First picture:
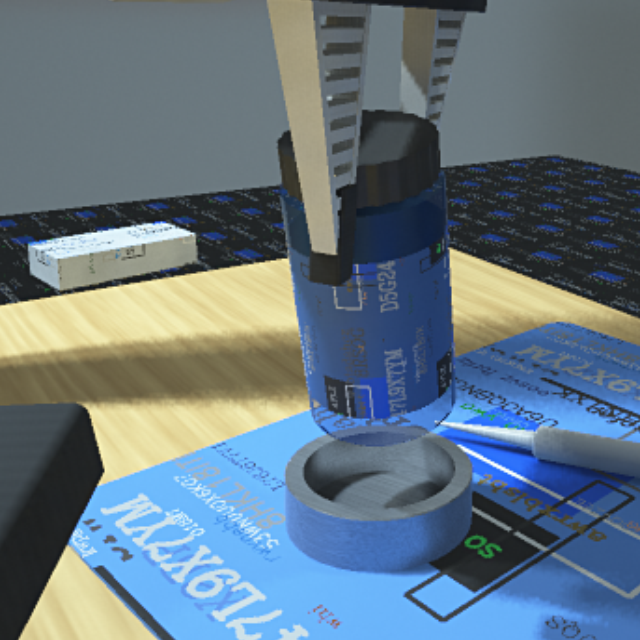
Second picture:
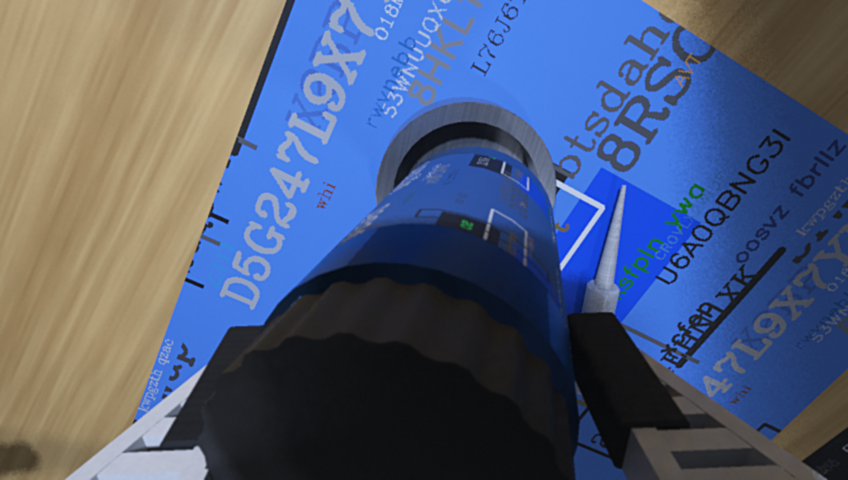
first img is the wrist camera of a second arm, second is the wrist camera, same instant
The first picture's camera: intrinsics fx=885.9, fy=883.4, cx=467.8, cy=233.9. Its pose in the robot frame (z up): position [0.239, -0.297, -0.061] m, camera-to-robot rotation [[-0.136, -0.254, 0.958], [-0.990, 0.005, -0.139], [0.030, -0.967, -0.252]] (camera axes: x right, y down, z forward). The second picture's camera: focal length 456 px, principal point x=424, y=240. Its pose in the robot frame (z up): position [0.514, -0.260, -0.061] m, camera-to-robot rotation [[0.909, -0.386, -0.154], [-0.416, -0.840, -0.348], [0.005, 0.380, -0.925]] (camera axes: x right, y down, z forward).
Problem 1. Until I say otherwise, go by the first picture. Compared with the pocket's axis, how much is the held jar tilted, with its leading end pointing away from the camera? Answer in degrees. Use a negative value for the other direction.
12
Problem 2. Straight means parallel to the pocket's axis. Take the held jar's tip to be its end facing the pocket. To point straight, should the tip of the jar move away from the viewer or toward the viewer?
toward
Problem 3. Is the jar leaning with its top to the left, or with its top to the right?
Top to the left
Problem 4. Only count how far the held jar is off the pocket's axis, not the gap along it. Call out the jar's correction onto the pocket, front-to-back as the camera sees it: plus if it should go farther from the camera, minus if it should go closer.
+1.0 mm
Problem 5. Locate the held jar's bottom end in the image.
x=384, y=402
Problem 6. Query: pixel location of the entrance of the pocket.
x=379, y=467
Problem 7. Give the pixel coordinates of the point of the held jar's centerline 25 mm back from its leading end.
x=378, y=339
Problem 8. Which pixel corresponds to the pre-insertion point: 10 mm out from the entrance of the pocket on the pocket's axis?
x=379, y=440
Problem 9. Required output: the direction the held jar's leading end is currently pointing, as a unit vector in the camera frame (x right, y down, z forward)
[0.03, 0.89, 0.45]
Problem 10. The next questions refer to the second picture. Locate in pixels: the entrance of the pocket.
x=466, y=196
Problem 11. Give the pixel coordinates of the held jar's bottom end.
x=471, y=224
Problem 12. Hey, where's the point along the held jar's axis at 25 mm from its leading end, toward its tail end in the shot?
x=459, y=258
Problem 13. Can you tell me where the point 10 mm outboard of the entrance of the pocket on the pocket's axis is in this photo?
x=468, y=204
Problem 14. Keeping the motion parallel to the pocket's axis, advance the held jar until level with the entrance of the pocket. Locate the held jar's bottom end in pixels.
x=464, y=200
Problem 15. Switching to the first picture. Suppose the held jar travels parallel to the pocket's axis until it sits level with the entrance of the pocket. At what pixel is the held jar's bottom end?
x=383, y=468
